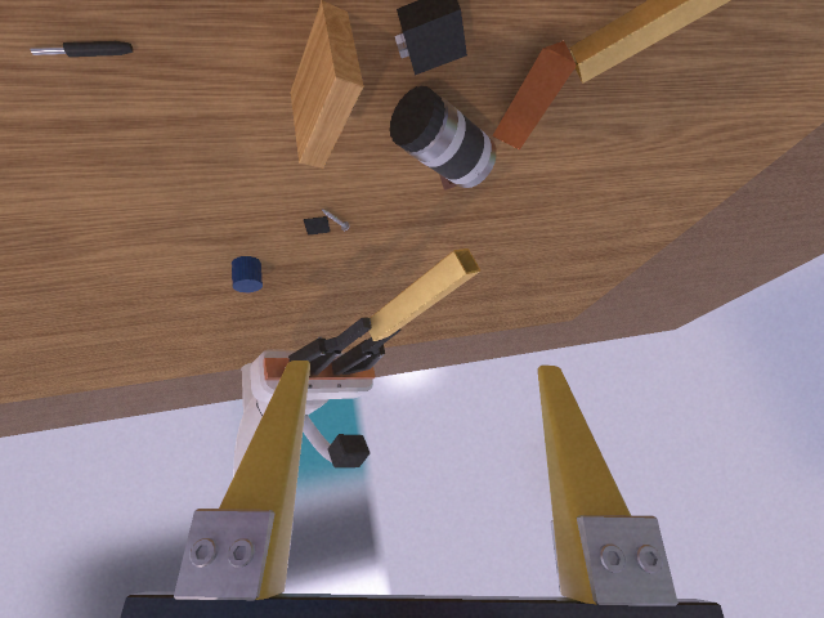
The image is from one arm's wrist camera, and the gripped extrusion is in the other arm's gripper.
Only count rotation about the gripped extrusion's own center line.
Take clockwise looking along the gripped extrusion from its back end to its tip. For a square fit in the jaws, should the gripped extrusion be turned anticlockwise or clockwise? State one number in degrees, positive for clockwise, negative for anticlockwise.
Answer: -18.9
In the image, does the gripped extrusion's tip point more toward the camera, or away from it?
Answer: toward
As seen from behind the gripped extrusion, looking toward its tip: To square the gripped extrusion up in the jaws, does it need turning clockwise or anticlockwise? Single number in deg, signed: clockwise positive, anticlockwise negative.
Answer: -18.9
